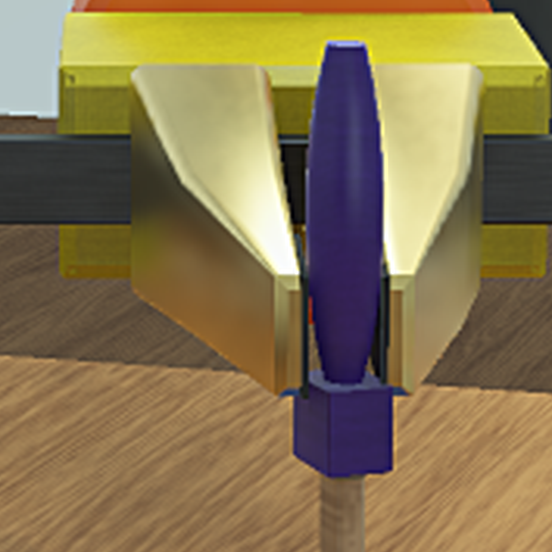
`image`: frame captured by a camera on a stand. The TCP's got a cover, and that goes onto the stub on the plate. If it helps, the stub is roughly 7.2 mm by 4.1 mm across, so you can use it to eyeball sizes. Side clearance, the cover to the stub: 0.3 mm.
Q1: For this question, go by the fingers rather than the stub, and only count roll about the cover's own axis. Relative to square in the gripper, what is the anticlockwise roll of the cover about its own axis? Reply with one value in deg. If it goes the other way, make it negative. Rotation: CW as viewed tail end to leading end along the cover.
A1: 19
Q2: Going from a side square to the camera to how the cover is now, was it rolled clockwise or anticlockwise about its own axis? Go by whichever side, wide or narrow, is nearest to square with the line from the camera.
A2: Anticlockwise
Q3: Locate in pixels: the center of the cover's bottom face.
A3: [342, 464]
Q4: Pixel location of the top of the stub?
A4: [342, 473]
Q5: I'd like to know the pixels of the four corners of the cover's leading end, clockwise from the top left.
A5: [291, 457], [356, 451], [394, 473], [327, 479]
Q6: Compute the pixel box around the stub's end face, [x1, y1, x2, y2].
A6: [316, 465, 368, 481]
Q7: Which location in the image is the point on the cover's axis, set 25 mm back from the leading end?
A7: [344, 268]
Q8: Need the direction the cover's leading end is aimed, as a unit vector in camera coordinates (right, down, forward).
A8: [-0.01, 0.96, 0.27]
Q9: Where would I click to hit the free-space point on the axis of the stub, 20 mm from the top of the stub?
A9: [343, 316]
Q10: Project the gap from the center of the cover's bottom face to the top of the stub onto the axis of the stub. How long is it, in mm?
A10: 1.1 mm
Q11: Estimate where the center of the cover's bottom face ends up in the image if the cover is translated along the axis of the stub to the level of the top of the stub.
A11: [342, 473]
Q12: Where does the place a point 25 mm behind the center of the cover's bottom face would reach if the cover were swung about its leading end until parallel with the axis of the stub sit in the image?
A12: [343, 268]
